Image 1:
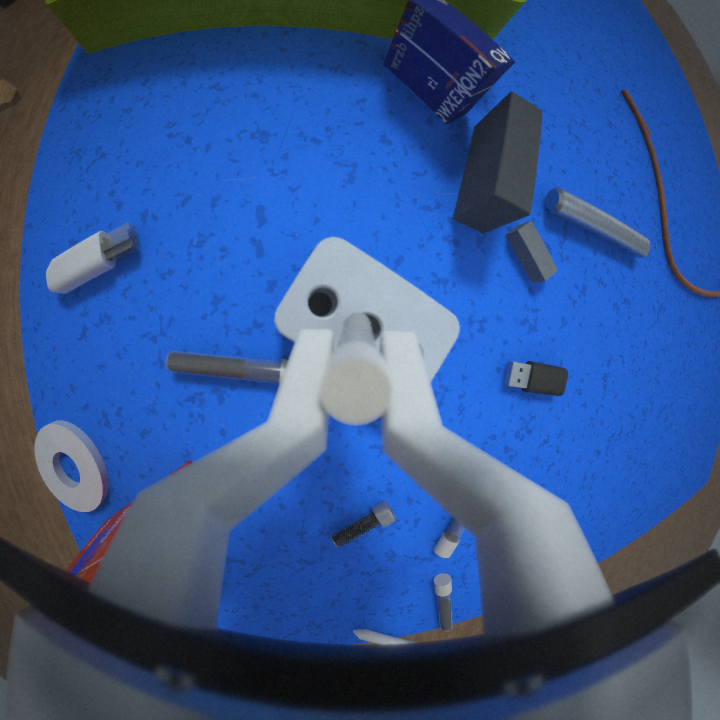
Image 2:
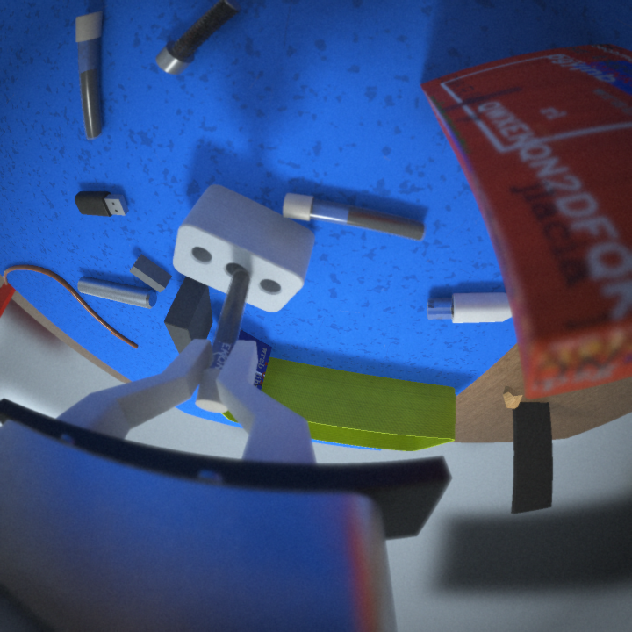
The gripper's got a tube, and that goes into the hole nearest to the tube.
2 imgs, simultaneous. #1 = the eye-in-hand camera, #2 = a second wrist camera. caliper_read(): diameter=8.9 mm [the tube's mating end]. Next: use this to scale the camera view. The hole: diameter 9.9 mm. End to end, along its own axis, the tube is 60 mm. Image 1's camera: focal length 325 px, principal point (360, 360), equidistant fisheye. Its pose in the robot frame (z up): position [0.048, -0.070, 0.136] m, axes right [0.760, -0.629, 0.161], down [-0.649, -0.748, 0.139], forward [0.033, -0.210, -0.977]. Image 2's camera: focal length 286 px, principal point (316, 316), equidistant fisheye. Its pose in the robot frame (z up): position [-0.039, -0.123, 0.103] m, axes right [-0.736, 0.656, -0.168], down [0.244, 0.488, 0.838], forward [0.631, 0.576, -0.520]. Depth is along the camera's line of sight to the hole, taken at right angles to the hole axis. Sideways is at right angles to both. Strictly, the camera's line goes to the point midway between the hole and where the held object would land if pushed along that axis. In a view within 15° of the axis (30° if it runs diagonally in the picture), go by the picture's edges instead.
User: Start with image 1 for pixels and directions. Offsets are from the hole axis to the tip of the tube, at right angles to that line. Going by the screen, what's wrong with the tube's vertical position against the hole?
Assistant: It's high
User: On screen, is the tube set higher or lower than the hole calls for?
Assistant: higher
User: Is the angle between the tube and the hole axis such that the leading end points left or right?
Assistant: Right
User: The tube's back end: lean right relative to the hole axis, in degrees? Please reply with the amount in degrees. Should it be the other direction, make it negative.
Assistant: -9
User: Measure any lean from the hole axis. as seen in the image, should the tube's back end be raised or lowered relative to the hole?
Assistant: it should be raised.
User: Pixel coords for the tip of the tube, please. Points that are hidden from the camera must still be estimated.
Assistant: (357, 325)
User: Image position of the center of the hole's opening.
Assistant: (366, 329)
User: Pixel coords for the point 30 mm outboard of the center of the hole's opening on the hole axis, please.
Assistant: (389, 335)
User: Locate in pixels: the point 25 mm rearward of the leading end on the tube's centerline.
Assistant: (357, 341)
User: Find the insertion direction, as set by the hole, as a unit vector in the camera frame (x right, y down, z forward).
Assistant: [-0.16, -0.14, 0.98]
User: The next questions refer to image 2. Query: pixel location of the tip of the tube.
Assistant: (242, 275)
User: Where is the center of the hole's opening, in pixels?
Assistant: (235, 271)
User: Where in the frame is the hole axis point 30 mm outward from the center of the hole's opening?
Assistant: (211, 330)
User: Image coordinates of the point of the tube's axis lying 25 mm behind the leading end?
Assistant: (230, 320)
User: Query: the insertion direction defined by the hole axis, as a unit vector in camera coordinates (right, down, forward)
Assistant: [0.17, -0.84, 0.52]
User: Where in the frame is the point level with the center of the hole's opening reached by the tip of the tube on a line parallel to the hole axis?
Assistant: (243, 274)
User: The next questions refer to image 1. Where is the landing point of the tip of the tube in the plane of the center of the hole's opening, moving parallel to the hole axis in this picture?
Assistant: (357, 325)
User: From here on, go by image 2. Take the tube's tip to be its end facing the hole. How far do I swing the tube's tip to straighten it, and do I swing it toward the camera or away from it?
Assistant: 11°, toward the camera
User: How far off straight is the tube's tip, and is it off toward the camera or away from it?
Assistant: 11°, away from the camera
